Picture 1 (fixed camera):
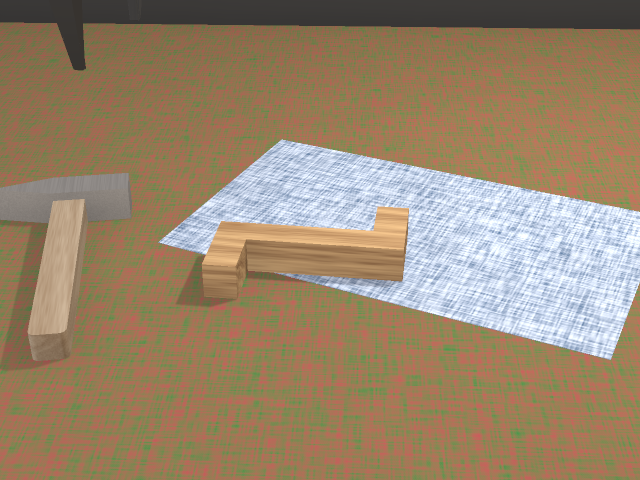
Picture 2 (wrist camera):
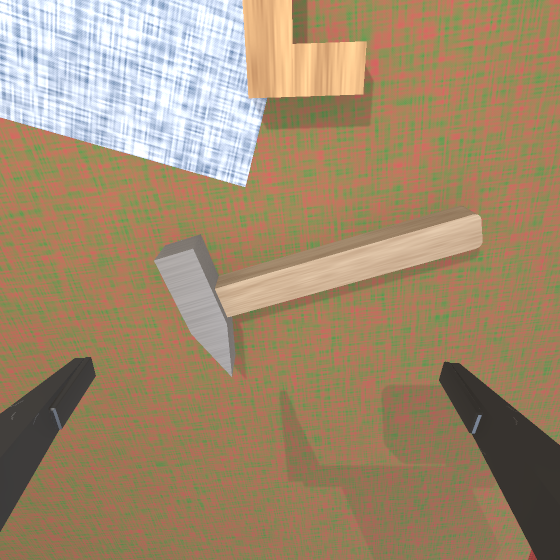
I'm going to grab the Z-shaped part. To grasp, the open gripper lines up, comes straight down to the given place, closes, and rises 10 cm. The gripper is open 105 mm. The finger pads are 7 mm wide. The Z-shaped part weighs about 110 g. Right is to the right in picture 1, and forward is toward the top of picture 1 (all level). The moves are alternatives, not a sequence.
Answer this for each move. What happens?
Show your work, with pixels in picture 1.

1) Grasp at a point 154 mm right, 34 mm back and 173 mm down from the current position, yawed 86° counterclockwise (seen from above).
Open fingertips: [256, 257] and [384, 274]
Their height above the table: 8 mm
Way in: a finger hits the Z-shaped part at [253, 236].
Answer: A finger hits the Z-shaped part on the way in.

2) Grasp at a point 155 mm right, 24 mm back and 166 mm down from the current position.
Open fingertips: [306, 286] and [332, 219]
Their height above the table: 15 mm
Way in: clear.
The fingers overlap it by 14 mm from their tips.
Width at the pads: 25 mm
Once gripped, the pads press on it head-on.
Weight: about 110 g
Center of mass: [310, 250], 8 mm horizontally from the middle of where it's gripped
The pads can hold that.
Answer: It's held firmly, and lifts cleanly.

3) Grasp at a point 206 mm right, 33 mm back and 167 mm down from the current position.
Open fingertips: [375, 294] and [394, 225]
Their height above the table: 14 mm
Way in: a finger hits the Z-shaped part at [391, 208].
Answer: A finger hits the Z-shaped part on the way in.

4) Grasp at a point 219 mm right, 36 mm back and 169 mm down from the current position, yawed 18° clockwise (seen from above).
Open fingertips: [371, 295] and [428, 233]
Their height above the table: 12 mm
Way in: clear.
The fingers overlap it by 17 mm from their tips.
They meet a corner or a slope.
That's too steep for friction to hold.
Answer: It slips out as the fingers close.
